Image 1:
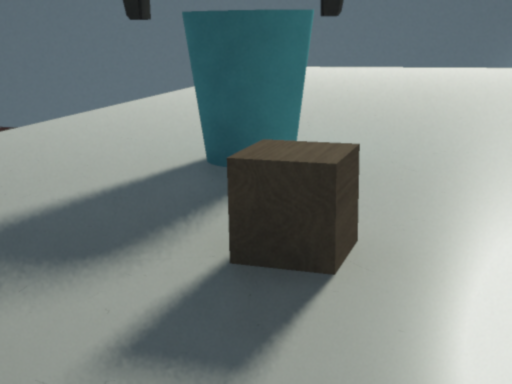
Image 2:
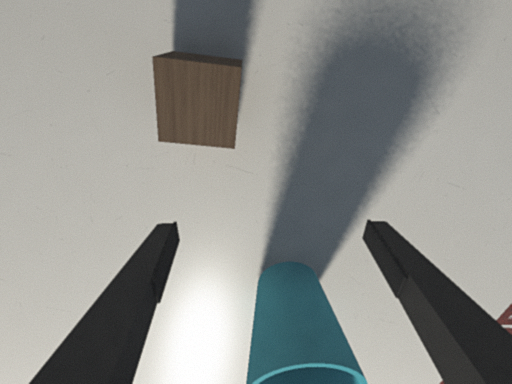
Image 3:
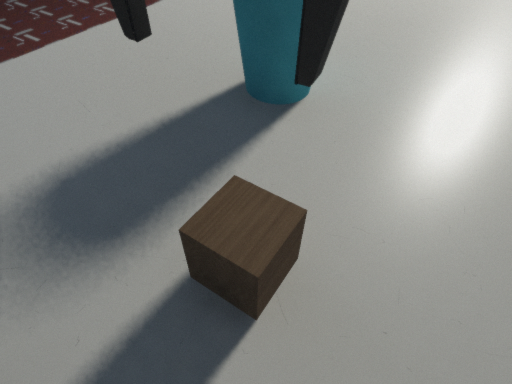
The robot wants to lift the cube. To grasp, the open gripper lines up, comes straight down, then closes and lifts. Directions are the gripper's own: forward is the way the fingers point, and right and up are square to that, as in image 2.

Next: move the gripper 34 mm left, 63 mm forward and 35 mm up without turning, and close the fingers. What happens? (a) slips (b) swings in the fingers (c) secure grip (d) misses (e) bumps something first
c
